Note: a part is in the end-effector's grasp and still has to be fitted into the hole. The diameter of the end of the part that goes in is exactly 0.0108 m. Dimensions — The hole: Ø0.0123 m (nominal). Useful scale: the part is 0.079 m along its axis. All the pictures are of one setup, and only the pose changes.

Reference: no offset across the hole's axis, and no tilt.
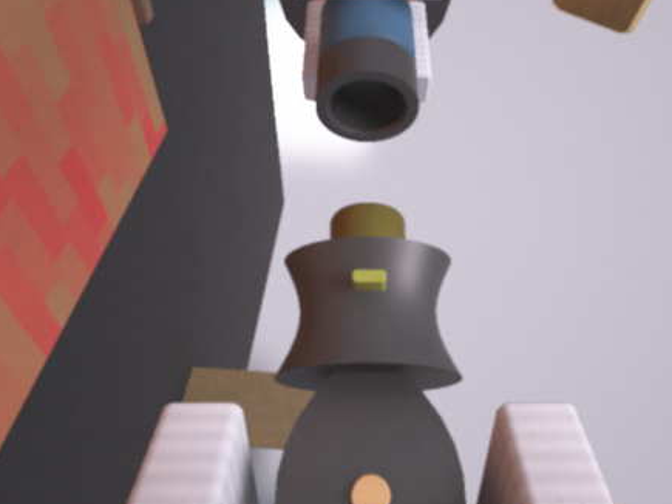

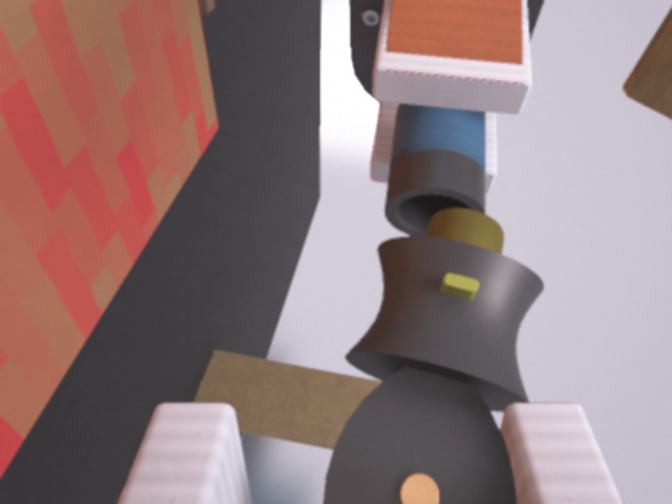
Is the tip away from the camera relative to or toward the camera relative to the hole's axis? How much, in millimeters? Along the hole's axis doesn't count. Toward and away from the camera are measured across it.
toward, 11.6 mm

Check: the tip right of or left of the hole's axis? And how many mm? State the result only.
right, 5.1 mm
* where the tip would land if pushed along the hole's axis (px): (467, 178)

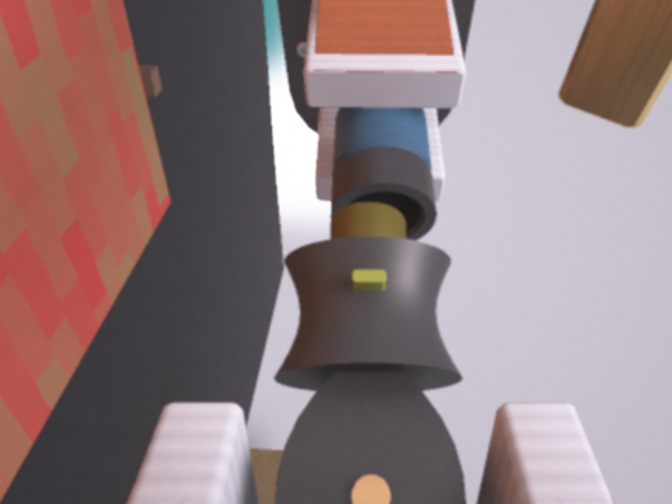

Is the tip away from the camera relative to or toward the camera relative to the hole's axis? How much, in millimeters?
toward, 7.3 mm

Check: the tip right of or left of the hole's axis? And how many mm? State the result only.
left, 2.4 mm
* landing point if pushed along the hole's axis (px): (367, 189)

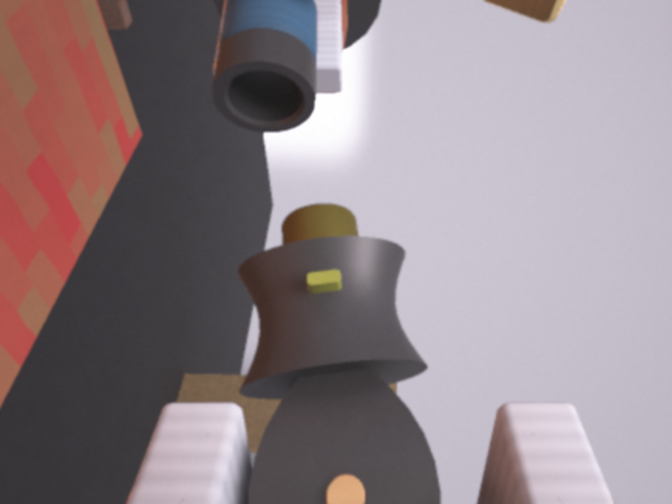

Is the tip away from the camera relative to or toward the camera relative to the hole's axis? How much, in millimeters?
toward, 2.1 mm

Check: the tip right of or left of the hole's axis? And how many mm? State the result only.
right, 9.2 mm
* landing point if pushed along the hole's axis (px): (320, 95)

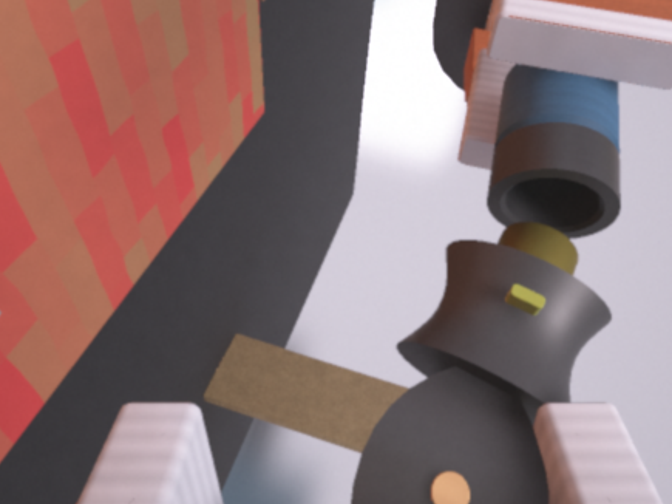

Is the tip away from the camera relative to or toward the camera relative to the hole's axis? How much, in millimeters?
away, 4.0 mm

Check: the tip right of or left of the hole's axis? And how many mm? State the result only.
left, 1.1 mm
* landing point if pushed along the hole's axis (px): (541, 222)

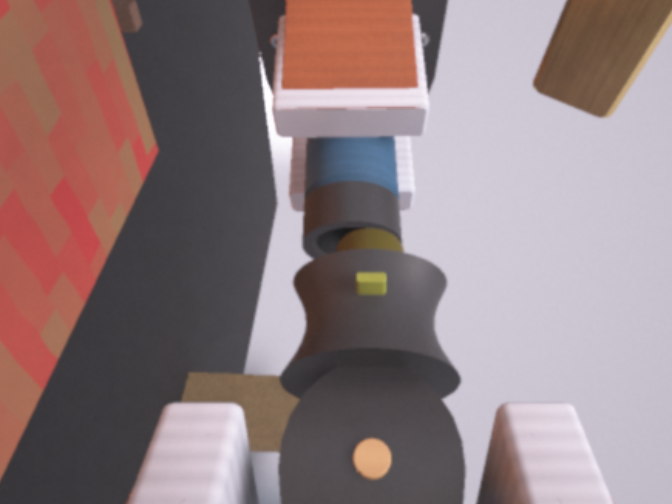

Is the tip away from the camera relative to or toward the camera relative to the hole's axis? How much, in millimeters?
toward, 6.4 mm

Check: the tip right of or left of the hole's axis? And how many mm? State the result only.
right, 2.9 mm
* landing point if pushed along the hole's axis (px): (369, 227)

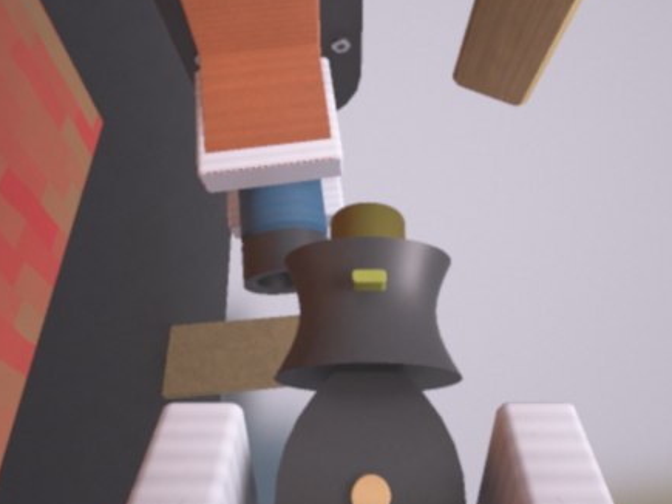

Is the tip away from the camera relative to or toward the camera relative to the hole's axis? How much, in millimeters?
toward, 29.0 mm

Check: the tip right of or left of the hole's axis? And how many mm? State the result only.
right, 14.0 mm
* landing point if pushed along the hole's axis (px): (366, 213)

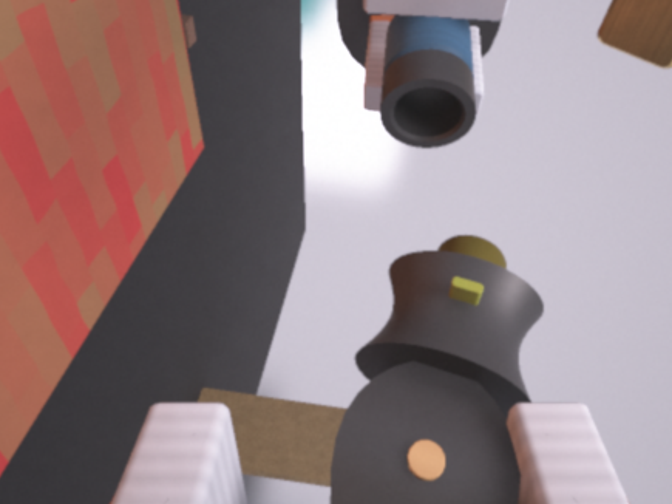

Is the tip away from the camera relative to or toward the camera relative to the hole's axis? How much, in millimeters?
away, 4.5 mm

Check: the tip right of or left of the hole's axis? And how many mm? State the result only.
right, 6.8 mm
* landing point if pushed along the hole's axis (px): (465, 131)
